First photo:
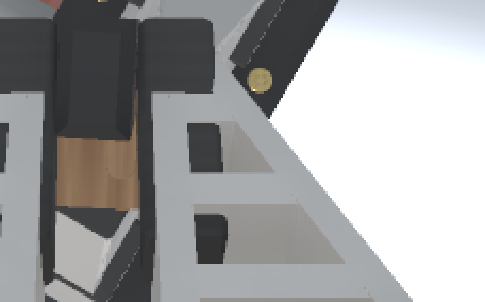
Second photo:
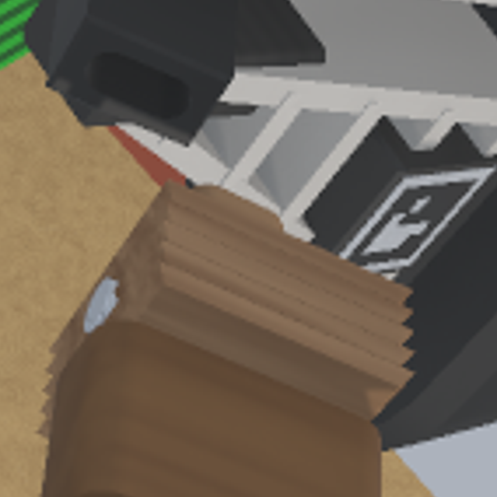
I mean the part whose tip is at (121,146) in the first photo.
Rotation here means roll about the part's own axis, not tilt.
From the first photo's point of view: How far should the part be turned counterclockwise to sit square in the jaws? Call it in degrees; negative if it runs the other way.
-28
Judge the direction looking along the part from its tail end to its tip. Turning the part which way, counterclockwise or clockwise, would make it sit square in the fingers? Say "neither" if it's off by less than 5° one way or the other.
Counterclockwise
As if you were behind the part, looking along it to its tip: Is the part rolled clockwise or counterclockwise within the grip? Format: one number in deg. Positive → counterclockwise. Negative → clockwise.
-28
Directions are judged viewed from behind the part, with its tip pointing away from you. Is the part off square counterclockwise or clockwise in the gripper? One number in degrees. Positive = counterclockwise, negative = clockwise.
-28
